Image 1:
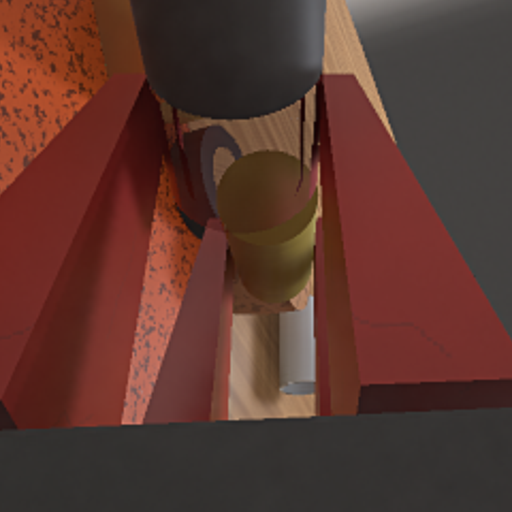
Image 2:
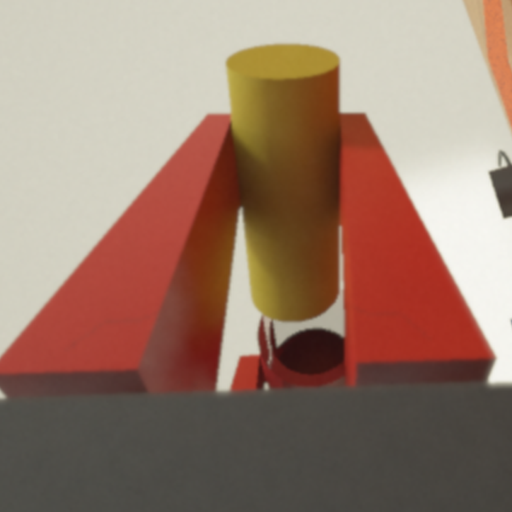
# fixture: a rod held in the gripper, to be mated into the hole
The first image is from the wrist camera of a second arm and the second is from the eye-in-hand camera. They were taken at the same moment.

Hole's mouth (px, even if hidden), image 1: (244, 172)
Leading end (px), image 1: (267, 196)
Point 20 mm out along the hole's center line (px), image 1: (250, 243)
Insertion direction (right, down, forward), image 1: [0.06, -0.70, -0.72]
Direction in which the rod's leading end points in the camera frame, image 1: [0.06, -0.45, -0.89]
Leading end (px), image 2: (295, 288)
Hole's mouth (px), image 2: (312, 330)
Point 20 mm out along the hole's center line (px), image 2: (310, 281)
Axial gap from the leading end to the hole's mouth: 0.0109 m
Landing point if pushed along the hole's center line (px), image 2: (298, 313)
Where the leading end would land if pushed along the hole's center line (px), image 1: (265, 154)
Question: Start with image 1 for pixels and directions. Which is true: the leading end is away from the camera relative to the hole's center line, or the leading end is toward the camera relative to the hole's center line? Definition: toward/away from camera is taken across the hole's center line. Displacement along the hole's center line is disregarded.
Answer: Away
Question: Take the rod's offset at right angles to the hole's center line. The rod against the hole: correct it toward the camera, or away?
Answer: toward the camera
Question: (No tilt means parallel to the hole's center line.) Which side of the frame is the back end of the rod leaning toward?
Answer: Right
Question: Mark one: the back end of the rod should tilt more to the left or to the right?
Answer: left
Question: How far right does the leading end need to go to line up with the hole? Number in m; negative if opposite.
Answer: -0.0035
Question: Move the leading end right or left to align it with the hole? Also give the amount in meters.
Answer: 0.0035 m left
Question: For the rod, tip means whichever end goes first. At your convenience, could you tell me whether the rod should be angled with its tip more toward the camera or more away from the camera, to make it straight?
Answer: Away
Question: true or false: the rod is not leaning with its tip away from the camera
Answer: true
